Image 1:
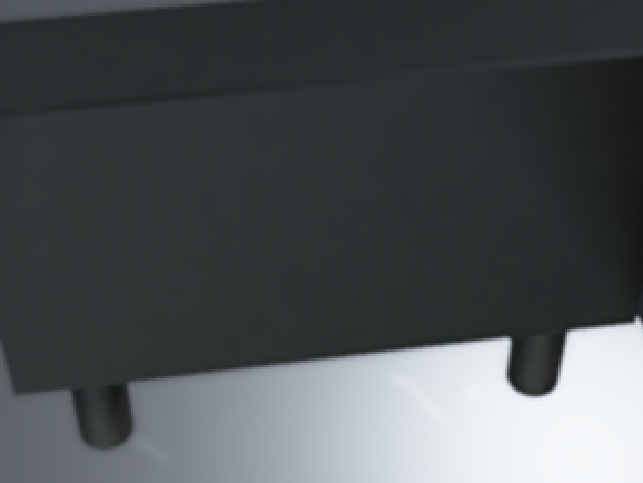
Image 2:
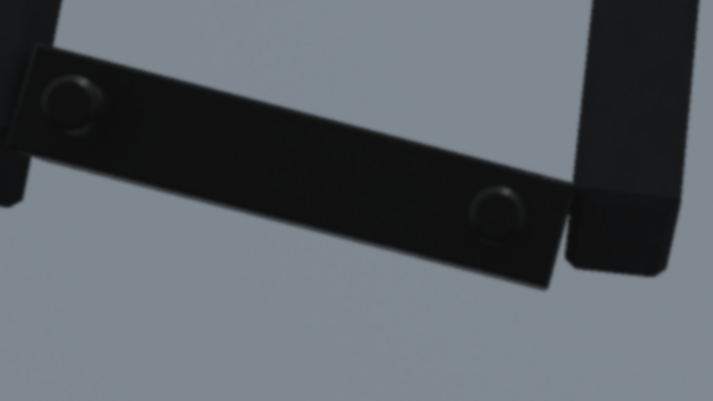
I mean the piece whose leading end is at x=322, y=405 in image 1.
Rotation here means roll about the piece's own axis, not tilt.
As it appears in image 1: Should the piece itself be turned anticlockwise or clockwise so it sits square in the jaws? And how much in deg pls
Clockwise, 8°
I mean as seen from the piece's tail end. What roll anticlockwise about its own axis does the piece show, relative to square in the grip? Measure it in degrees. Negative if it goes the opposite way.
+8
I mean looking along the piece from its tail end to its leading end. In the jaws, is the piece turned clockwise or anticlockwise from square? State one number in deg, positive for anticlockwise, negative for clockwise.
+8
